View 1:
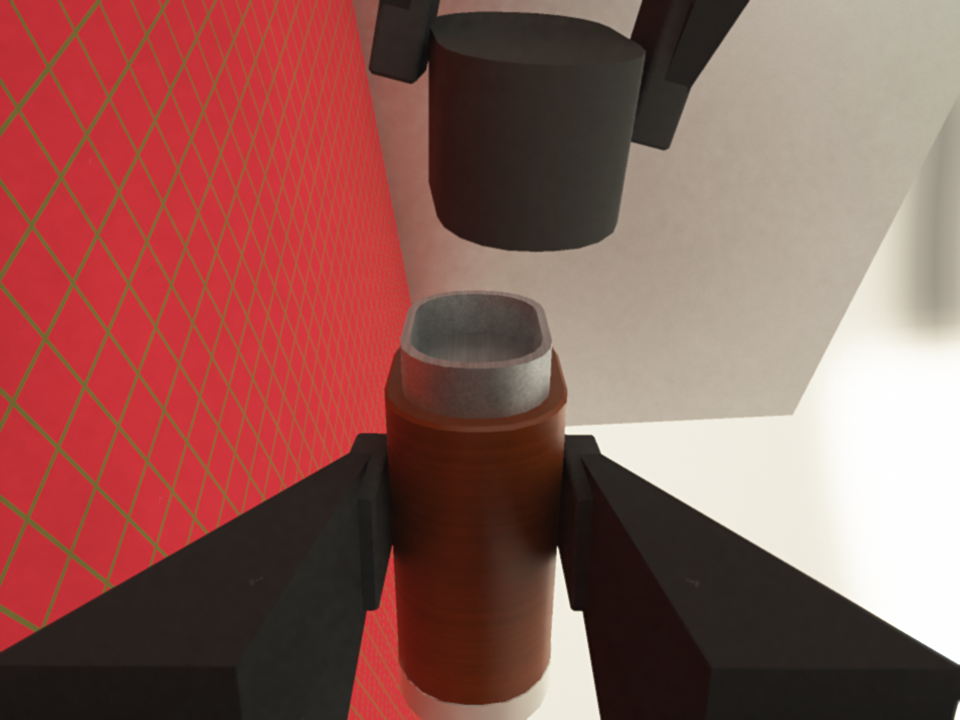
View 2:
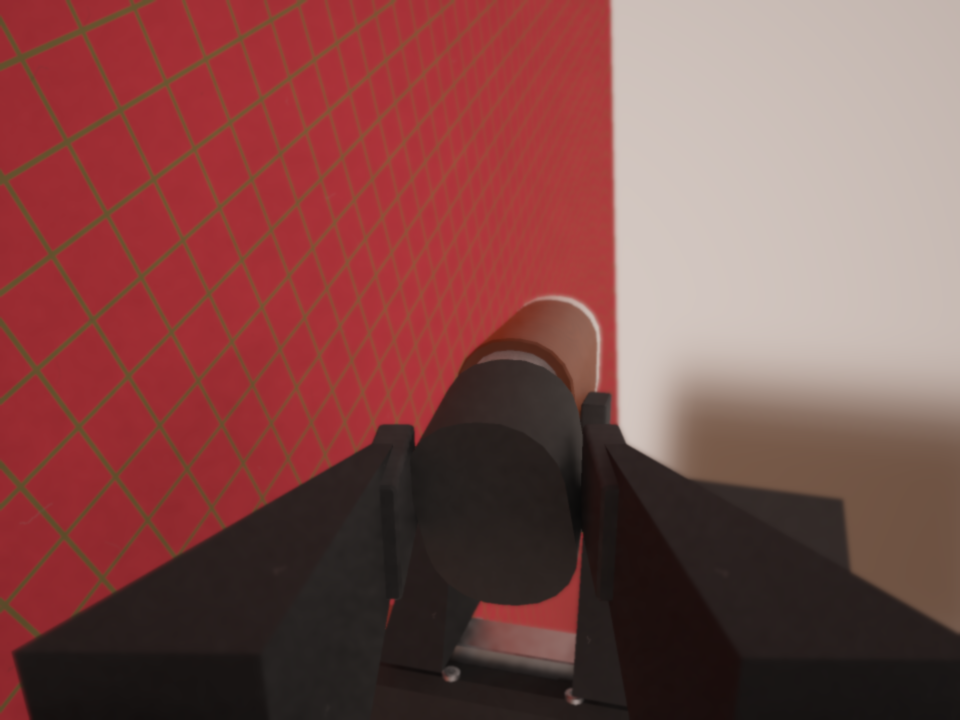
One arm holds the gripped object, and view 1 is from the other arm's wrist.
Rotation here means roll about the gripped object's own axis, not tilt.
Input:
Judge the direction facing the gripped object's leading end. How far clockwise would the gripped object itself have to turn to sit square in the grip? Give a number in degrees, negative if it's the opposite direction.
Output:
-11
